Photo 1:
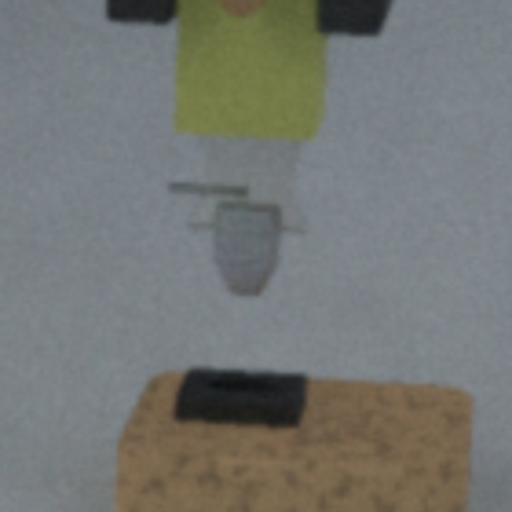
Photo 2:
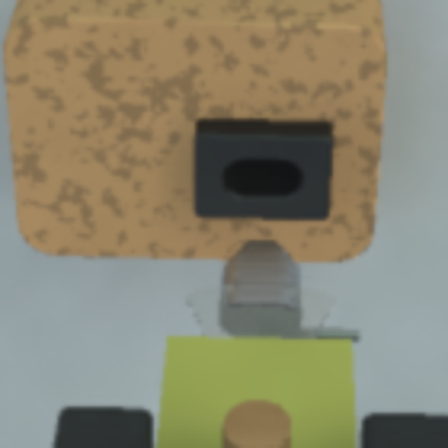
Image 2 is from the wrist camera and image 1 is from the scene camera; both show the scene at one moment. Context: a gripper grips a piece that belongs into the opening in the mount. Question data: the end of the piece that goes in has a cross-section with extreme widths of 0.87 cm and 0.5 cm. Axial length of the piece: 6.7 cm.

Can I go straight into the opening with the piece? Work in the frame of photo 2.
Yes. It's lined up and straight, so slide it straight in.
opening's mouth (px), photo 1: (242, 384)
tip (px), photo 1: (245, 293)
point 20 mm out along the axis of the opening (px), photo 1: (248, 237)
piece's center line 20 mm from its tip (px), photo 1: (250, 144)
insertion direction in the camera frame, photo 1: [-0.05, 0.98, 0.19]
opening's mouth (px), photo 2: (263, 180)
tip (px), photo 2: (262, 248)
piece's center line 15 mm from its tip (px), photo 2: (259, 343)
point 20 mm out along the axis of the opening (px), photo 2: (259, 293)
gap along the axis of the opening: 12.4 mm
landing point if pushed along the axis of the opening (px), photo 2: (264, 180)
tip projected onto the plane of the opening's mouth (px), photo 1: (241, 383)
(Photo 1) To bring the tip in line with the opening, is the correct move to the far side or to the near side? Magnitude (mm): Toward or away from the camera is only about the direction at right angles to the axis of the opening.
near side, 0.1 mm
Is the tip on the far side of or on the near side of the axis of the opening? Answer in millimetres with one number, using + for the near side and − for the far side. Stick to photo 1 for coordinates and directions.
-0.1
